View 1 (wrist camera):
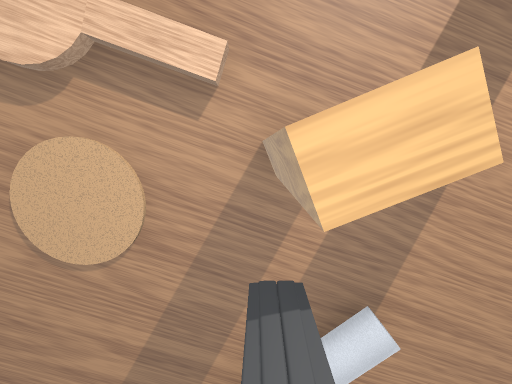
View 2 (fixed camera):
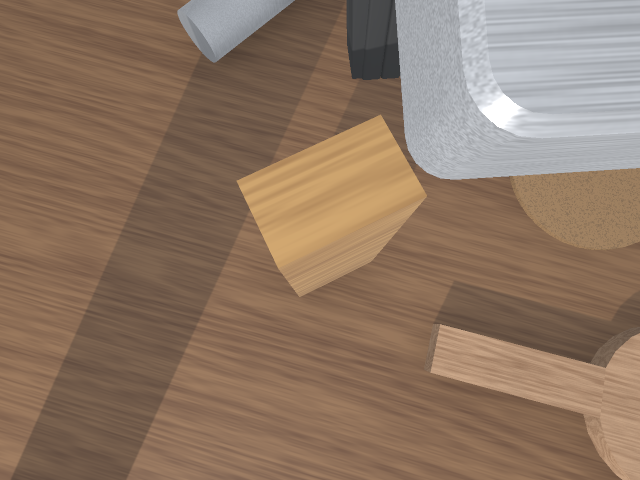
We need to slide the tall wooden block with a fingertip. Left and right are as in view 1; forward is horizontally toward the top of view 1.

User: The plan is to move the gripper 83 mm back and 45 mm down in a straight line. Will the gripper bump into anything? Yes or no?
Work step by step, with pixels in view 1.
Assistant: Path of the gripper's tip: (275, 300) to (267, 370)
Height above the table: 90 mm to 46 mm
Nothing is in the way.
Answer: No
